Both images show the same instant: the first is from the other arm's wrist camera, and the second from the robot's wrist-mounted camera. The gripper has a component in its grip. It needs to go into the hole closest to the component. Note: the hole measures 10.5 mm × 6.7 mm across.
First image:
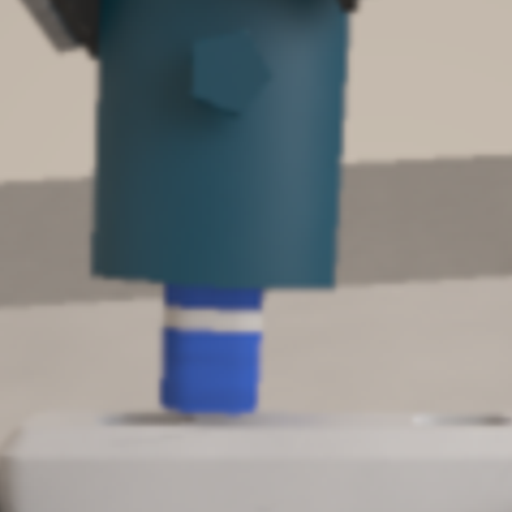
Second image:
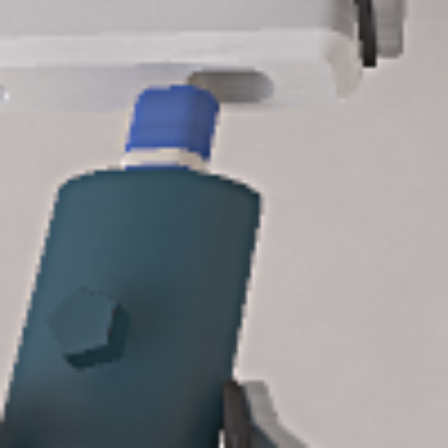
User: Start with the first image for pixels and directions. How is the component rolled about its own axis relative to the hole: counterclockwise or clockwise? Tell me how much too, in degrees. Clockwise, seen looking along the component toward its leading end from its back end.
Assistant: Counterclockwise, 9°
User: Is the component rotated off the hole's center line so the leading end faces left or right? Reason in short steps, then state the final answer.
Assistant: Leading end at x=208, y=408
30 mm back along its center line: x=222, y=112
If it were straight, that would be at x=203, y=111
The difference has a component of 19.2 px right
At about 10.11 px/mm, that's 19.2 / 10.11 = 1.9 mm
Its back end leans asin(1.9 / 30) = 4° that way, so its leading end points left
Final answer: Left
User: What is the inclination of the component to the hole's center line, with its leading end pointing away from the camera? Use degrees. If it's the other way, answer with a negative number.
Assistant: 0
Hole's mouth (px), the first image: x=146, y=419
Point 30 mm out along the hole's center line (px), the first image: x=138, y=120
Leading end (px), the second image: x=178, y=100
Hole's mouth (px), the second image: x=230, y=86
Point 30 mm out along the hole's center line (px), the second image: x=199, y=324
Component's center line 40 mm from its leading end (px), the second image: x=109, y=424
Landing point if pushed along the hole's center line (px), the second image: x=179, y=94
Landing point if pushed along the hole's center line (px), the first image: x=208, y=417
